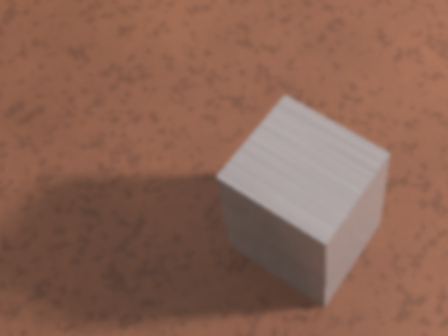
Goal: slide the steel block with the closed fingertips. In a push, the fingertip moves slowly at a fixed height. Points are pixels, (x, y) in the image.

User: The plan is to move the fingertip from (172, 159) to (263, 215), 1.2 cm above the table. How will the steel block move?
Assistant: It slides, and turns counterclockwise by about 30° (seen from above).
